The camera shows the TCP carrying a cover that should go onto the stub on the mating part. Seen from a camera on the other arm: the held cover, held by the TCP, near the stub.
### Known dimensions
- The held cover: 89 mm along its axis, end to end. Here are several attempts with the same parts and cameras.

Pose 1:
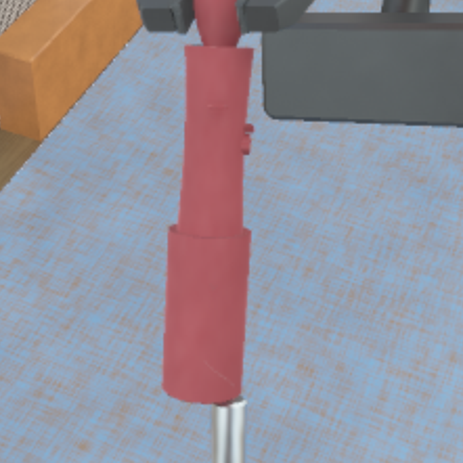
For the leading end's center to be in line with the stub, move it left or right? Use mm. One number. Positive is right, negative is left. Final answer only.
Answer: 4.0
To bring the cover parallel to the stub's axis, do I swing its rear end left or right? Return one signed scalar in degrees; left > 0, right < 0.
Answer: 3
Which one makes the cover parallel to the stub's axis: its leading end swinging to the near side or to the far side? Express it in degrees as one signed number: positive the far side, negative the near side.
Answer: -1
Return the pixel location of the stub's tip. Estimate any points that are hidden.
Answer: [229, 398]
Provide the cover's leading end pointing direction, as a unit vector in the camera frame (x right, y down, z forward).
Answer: [-0.04, 0.97, 0.25]

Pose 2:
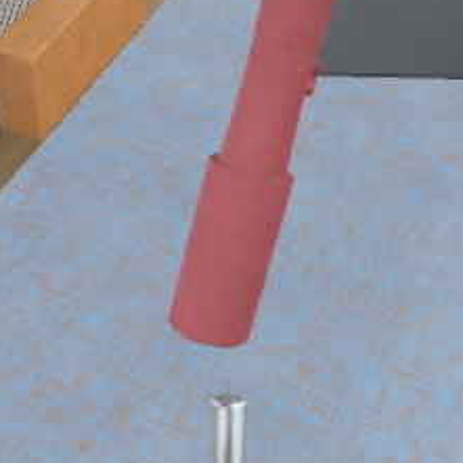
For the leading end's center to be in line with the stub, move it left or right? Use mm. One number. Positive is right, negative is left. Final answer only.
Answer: 3.1
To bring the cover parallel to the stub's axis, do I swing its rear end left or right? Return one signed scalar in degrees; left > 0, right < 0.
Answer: 14
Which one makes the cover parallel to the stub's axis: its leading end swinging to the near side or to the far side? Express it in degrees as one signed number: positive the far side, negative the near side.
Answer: -6
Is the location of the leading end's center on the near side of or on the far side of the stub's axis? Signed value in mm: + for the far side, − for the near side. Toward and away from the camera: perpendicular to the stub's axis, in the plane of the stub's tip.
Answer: -4.0
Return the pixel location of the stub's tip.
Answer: [229, 398]
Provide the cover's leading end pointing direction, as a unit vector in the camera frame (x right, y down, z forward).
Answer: [-0.23, 0.91, 0.33]

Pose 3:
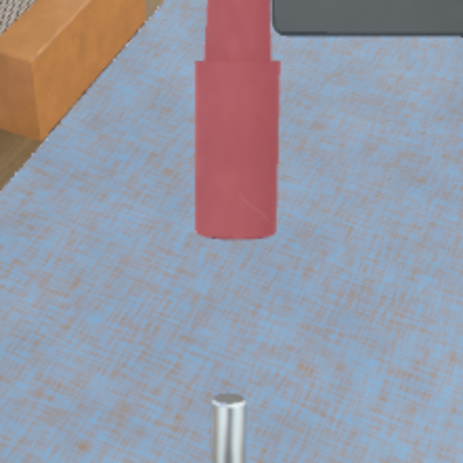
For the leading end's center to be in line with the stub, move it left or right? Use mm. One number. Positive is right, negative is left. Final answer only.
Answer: -0.6
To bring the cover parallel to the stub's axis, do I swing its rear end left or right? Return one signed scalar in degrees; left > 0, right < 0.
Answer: 0
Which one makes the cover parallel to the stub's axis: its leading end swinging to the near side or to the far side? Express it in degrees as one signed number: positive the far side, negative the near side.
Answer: 0
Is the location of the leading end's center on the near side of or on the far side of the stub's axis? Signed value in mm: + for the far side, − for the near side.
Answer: 1.7
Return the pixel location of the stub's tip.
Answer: [229, 398]
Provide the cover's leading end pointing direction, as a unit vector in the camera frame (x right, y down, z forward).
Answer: [0.00, 0.97, 0.23]

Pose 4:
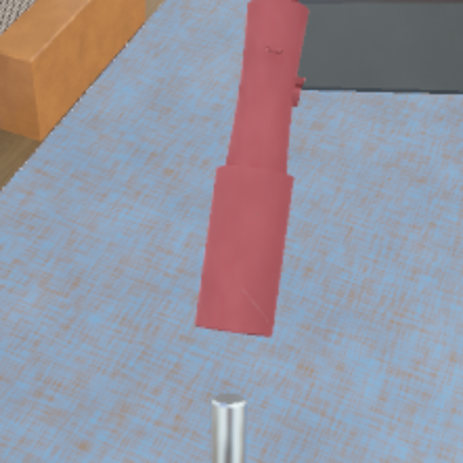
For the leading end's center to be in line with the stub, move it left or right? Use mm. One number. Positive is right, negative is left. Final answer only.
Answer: -0.5
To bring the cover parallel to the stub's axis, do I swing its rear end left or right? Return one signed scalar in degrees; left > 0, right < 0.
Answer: 7
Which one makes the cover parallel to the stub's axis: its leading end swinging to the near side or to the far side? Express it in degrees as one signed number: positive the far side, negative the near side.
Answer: 15
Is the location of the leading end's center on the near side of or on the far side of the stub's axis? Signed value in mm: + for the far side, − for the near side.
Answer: 4.0
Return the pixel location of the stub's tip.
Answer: [229, 398]
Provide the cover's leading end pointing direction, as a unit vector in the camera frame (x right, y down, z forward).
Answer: [-0.14, 0.99, -0.03]

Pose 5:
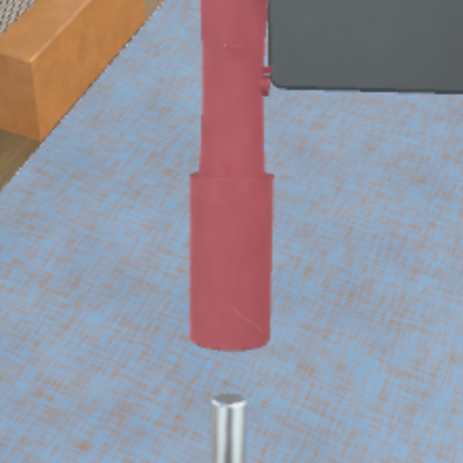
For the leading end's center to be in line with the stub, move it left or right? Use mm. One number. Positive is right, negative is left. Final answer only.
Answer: 0.0
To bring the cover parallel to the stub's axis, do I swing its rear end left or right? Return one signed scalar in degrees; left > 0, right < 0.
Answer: 0
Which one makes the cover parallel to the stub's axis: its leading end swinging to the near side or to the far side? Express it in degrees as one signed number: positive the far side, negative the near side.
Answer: 0
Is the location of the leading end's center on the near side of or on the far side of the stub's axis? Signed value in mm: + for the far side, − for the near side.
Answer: 0.0
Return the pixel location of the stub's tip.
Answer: [229, 398]
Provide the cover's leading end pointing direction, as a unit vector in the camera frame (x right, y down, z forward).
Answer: [0.00, 0.97, 0.23]

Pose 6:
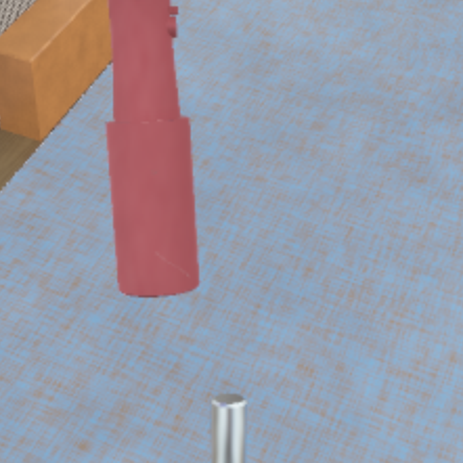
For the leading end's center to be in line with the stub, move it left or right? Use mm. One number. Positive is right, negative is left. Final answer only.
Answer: 10.0
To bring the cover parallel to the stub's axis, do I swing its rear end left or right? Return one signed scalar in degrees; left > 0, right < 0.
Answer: -4
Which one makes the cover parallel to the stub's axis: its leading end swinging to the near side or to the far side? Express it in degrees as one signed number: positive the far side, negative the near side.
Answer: 1
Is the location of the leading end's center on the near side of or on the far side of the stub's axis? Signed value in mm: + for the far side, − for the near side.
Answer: 0.4
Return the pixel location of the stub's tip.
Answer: [229, 398]
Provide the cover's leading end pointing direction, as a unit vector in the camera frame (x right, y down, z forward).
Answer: [0.06, 0.98, 0.20]

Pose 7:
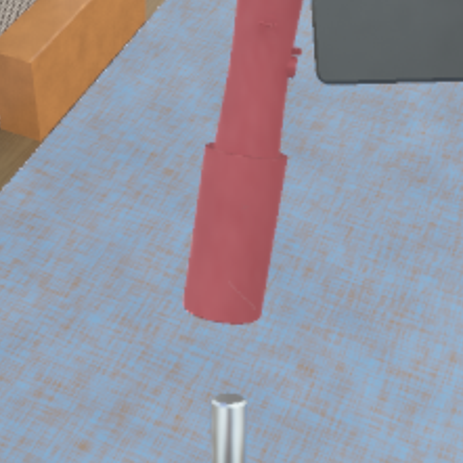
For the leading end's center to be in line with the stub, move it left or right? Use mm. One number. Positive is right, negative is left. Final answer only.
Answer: 1.2
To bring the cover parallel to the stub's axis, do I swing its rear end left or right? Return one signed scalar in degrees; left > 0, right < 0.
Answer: 8
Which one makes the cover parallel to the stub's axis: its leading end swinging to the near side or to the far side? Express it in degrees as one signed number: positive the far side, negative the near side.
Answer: -3
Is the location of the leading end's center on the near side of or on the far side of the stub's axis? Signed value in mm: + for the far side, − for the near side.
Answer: 3.1
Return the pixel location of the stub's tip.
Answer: [229, 398]
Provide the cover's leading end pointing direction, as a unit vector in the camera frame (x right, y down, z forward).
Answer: [-0.13, 0.95, 0.28]

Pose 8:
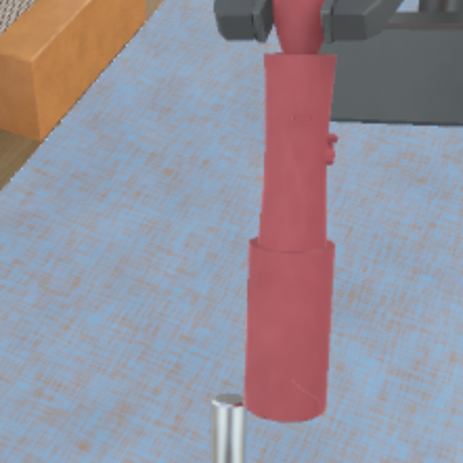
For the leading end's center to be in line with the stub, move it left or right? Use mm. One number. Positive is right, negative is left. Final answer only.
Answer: -7.9
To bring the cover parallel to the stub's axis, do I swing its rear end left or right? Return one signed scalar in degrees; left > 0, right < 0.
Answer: 1
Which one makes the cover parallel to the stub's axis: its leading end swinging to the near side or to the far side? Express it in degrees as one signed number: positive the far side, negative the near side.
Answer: -2
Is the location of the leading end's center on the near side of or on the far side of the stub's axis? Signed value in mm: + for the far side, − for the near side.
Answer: -3.3
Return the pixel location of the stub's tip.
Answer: [229, 398]
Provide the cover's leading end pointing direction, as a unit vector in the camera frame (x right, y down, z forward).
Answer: [-0.01, 0.97, 0.26]
